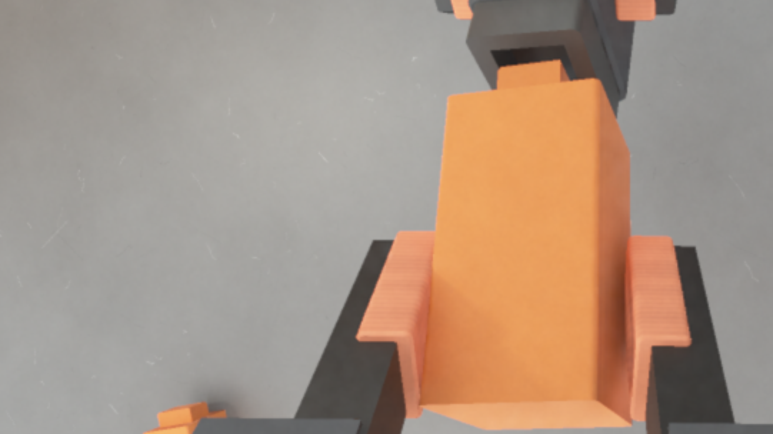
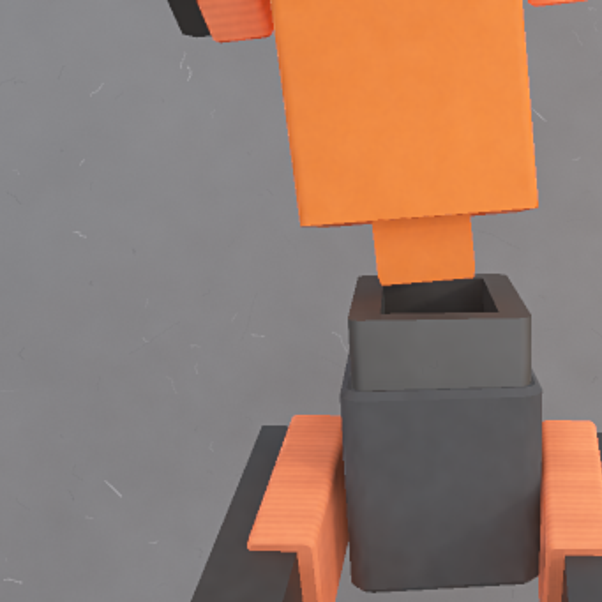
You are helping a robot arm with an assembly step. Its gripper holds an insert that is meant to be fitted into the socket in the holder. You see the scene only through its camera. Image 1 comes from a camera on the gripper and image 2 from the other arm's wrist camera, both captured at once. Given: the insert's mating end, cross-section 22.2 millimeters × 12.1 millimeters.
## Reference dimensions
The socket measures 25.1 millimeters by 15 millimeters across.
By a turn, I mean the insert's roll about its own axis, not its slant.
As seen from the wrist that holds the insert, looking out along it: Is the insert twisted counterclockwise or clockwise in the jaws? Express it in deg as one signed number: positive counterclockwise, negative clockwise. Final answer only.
15
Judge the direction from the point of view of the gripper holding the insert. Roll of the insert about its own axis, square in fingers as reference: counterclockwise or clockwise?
Counterclockwise
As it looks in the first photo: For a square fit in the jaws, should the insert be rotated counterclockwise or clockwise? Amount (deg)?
Clockwise, 15°
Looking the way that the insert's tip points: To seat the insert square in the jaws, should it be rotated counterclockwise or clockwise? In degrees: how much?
Clockwise, 15°
